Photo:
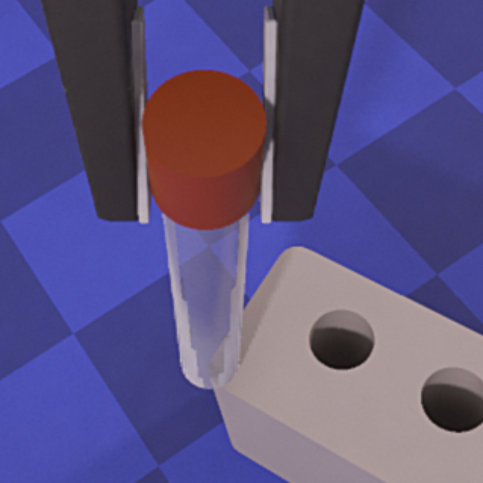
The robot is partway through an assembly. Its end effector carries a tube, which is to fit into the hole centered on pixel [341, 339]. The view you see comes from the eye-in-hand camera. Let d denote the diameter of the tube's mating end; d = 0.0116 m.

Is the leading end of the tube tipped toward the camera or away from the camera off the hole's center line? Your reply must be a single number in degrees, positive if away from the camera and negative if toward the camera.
6
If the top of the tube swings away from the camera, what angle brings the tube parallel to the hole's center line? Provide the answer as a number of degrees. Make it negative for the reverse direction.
6
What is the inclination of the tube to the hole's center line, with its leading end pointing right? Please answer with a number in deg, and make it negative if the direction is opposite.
-6
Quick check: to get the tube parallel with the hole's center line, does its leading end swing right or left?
Right
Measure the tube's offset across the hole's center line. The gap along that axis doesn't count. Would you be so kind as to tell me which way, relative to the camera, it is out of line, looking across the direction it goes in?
Toward the camera
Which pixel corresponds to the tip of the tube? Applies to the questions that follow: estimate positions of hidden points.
(210, 361)
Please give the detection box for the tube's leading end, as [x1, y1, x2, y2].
[183, 336, 236, 387]
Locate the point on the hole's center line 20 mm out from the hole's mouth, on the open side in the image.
(340, 295)
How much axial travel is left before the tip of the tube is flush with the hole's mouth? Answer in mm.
2.6 mm
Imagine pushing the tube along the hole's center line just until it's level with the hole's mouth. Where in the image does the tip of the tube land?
(211, 366)
